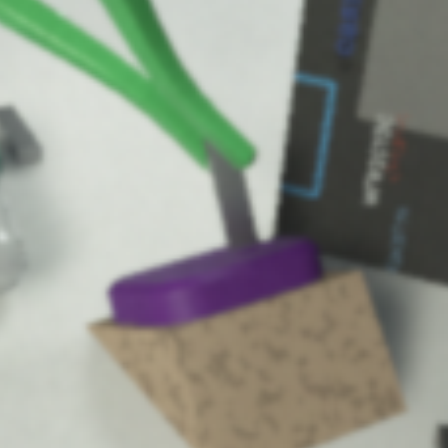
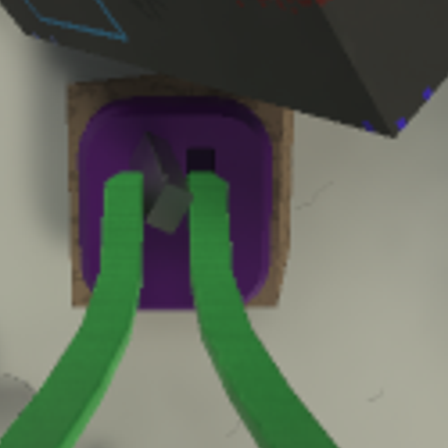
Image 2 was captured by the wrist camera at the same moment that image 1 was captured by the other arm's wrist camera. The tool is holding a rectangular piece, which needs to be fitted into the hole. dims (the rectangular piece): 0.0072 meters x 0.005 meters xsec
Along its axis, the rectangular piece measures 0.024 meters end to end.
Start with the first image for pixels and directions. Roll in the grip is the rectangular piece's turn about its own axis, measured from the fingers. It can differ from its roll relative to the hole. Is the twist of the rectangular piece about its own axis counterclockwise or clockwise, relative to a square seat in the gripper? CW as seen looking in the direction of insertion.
Clockwise
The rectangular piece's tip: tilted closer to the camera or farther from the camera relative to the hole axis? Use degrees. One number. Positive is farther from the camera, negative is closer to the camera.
10
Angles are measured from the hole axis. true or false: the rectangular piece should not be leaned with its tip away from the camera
true
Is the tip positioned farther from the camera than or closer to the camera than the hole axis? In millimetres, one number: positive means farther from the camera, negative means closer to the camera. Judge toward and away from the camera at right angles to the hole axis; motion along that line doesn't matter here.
9.6
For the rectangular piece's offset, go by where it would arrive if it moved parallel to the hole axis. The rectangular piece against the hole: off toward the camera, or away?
away
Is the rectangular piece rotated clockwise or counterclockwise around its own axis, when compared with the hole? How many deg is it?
29° clockwise
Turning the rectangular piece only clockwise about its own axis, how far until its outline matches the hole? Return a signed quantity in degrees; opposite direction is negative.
-29
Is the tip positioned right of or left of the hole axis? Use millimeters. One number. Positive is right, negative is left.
-2.3
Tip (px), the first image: (242, 243)
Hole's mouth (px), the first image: (255, 248)
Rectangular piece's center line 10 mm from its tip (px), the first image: (233, 200)
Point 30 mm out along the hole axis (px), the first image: (224, 107)
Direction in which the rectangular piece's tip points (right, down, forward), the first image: [0.24, 0.89, 0.39]
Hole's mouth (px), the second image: (200, 167)
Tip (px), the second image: (148, 152)
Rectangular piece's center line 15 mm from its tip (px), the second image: (161, 185)
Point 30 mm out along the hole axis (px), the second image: (209, 226)
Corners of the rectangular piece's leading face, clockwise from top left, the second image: (146, 130), (170, 141), (151, 175), (127, 164)
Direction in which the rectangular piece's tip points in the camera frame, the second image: [-0.15, -0.29, 0.94]
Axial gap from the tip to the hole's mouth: 0.6 mm
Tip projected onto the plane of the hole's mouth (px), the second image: (148, 151)
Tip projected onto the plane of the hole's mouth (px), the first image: (243, 246)
